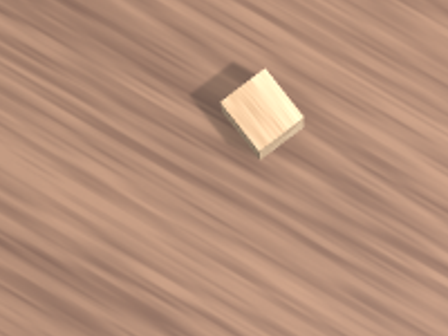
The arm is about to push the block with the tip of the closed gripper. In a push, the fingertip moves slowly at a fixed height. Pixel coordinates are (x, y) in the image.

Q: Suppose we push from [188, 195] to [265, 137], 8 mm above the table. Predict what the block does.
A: It slides, and turns counterclockwise by about 25° (seen from above).

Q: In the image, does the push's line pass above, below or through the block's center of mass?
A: Below it

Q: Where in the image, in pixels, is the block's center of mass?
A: [262, 114]

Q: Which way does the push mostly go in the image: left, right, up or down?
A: right
